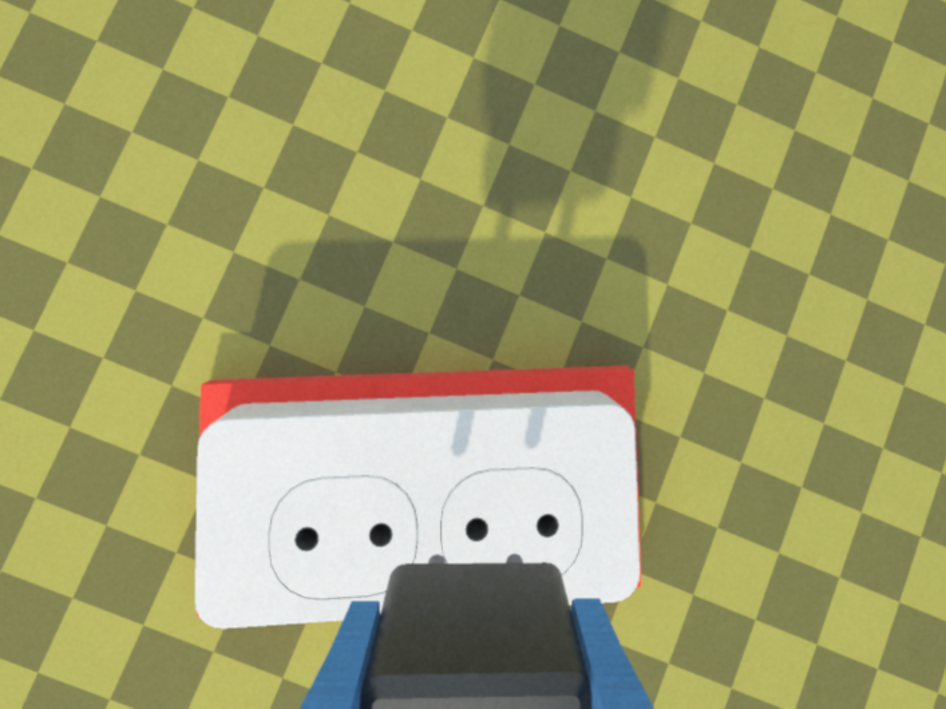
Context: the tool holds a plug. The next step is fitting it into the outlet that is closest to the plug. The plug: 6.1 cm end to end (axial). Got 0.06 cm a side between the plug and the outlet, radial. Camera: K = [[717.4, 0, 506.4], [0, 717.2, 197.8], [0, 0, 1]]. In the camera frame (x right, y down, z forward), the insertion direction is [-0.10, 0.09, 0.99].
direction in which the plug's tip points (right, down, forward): [-0.05, 0.05, 1.00]
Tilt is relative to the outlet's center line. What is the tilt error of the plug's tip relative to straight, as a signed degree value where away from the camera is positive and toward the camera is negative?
-2°
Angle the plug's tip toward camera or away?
away
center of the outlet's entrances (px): [512, 527]
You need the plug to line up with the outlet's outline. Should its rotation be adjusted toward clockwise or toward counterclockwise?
It should be adjusted toward counterclockwise.
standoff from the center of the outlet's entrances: 14.8 mm
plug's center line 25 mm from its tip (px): [475, 616]
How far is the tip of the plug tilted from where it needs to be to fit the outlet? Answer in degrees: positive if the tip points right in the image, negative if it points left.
+3°
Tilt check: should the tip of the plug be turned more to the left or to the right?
left
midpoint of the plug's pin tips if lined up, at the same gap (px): [518, 549]
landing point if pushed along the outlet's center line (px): [472, 538]
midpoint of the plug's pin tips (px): [475, 561]
